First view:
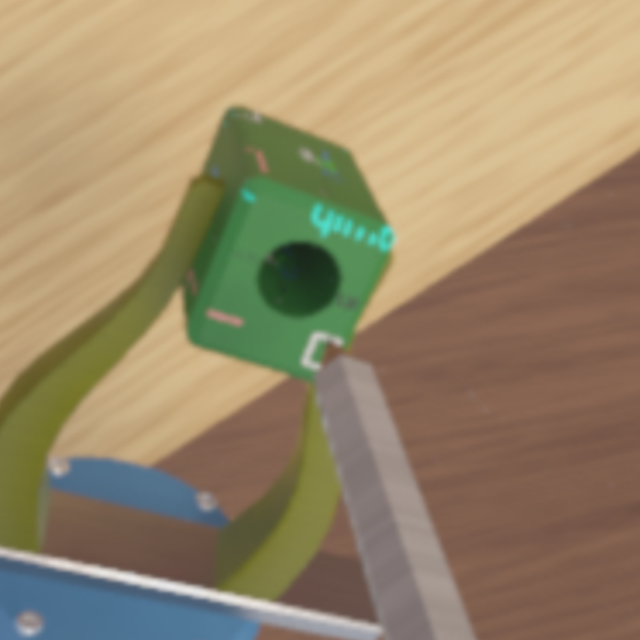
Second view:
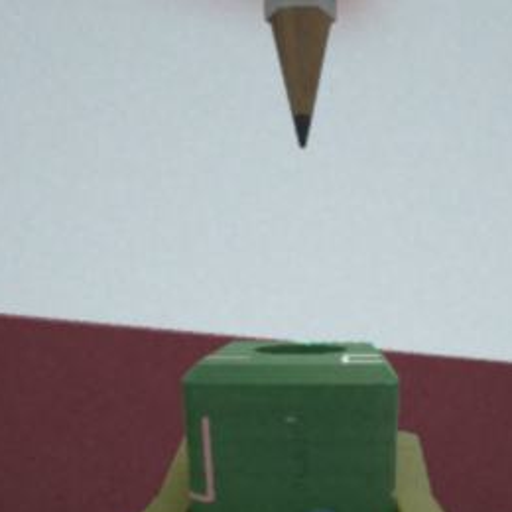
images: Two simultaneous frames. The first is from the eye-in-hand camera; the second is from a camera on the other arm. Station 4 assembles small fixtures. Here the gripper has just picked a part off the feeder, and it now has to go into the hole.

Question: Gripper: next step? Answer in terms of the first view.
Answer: It's lined up and straight, so guide it straight in.
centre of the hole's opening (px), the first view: (299, 279)
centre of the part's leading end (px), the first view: (329, 340)
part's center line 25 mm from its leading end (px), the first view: (356, 422)
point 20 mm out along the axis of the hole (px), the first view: (315, 330)
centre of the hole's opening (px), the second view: (300, 349)
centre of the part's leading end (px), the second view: (302, 147)
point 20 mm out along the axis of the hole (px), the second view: (297, 198)
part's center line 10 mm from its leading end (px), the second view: (301, 59)
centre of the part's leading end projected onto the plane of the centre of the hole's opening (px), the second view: (305, 348)
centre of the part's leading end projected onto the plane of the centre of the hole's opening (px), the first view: (307, 272)
